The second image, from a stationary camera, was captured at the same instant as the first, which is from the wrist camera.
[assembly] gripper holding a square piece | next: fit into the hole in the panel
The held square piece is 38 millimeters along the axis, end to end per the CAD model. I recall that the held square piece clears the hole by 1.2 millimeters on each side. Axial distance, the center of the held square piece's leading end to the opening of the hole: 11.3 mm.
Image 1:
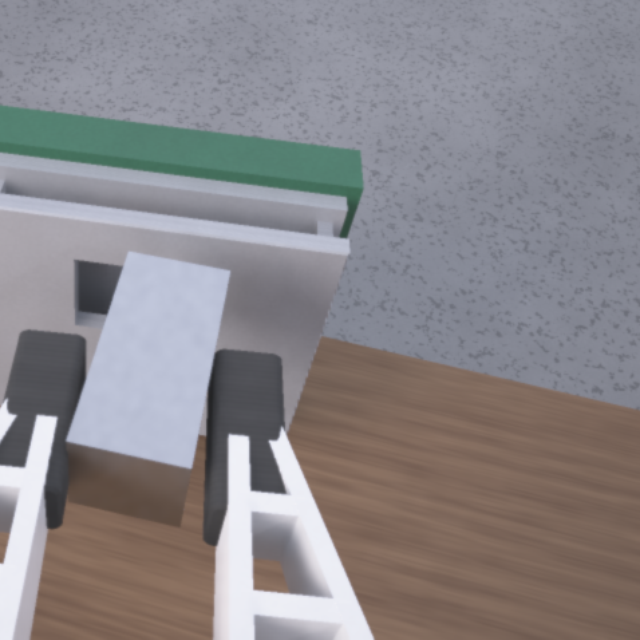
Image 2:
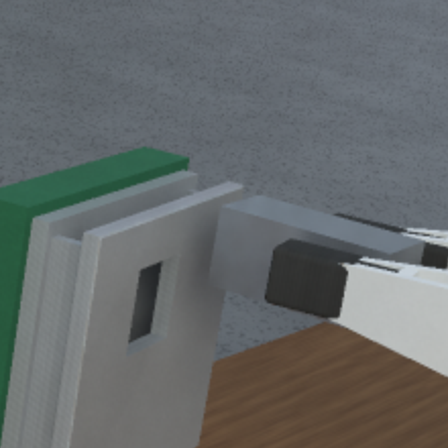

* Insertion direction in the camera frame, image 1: [0.14, -0.72, 0.68]

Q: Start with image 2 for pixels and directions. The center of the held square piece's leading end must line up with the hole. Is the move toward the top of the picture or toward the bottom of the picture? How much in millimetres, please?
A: 18.3 mm down
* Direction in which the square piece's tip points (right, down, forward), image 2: [-0.77, -0.26, 0.58]

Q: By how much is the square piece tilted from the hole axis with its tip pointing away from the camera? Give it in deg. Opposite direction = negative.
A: 4.2
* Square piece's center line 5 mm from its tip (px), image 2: [254, 245]
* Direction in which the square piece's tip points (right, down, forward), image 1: [0.21, -0.71, 0.68]
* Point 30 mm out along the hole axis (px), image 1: [96, 426]
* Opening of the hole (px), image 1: [122, 300]
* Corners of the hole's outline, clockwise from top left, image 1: [73, 259], [175, 273], [167, 338], [74, 325]
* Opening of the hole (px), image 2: [153, 304]

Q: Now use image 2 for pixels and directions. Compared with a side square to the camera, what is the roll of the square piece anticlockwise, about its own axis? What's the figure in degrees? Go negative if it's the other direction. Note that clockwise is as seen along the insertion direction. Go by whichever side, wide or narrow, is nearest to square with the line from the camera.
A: 16.1
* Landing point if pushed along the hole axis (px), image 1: [181, 251]
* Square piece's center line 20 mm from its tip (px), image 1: [151, 386]
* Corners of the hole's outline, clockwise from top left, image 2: [140, 269], [180, 253], [166, 337], [125, 357]
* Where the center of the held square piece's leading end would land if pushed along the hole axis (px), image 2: [186, 226]

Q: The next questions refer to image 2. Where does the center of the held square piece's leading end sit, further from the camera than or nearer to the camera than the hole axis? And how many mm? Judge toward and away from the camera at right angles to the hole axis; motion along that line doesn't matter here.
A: 5.3 mm further

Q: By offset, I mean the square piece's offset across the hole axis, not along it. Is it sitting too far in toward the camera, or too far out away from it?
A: Too far out away from it
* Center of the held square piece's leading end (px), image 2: [233, 239]
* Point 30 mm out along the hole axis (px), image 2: [283, 343]
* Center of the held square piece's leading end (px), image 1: [174, 295]
